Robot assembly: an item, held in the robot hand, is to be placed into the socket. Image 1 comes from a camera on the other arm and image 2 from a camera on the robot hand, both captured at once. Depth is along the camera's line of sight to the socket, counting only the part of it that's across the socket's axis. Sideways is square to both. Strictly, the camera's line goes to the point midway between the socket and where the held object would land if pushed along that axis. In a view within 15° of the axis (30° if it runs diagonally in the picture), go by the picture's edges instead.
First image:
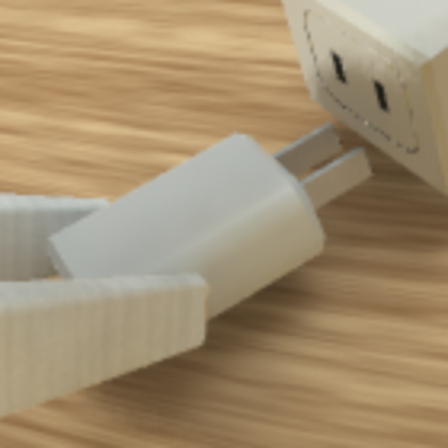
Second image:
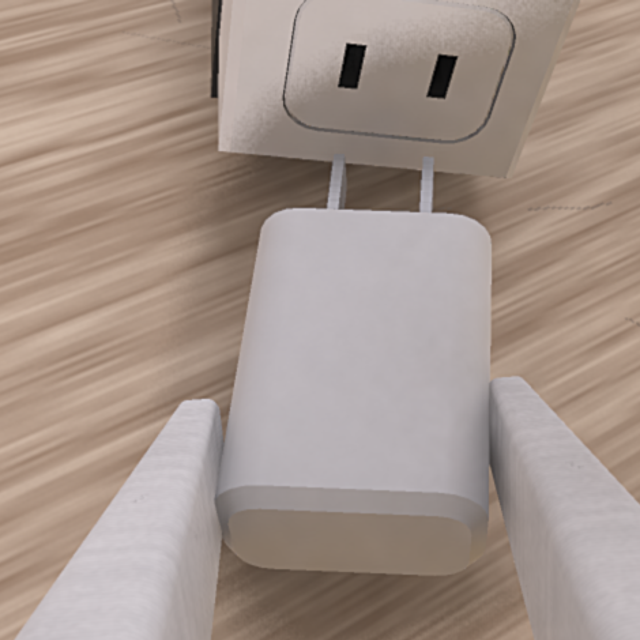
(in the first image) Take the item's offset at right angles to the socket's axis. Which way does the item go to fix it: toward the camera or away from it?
Toward the camera, 9.4 mm.

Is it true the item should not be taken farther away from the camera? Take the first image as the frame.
Yes

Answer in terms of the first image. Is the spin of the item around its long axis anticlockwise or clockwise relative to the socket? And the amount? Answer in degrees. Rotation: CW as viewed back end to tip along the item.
anticlockwise, 12.1°

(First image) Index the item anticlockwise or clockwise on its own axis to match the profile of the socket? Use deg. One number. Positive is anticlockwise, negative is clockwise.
-12.1

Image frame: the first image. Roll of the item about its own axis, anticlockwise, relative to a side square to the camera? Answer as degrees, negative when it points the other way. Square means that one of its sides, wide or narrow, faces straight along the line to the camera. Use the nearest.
-34.3

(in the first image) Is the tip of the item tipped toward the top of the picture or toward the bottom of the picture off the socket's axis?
down

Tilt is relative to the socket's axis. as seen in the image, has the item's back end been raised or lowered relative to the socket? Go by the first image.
it's been raised.

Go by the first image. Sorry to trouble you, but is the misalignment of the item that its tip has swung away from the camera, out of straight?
No
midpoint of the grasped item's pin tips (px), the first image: [352, 147]
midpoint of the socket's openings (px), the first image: [359, 82]
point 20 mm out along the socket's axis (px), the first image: [278, 140]
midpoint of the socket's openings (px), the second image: [397, 71]
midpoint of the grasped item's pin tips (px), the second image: [384, 170]
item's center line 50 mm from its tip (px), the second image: [358, 461]
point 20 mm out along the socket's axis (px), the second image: [410, 175]
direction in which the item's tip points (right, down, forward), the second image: [0.04, -0.82, 0.58]
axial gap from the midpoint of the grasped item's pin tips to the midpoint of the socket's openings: 5.6 mm
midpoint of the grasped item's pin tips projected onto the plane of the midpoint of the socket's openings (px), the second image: [381, 142]
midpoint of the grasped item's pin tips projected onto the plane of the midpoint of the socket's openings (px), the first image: [373, 131]

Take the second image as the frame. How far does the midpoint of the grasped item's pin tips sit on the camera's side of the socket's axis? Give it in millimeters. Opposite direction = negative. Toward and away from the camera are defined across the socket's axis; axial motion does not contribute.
-12.7

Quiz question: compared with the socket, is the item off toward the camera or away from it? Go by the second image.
Away from it
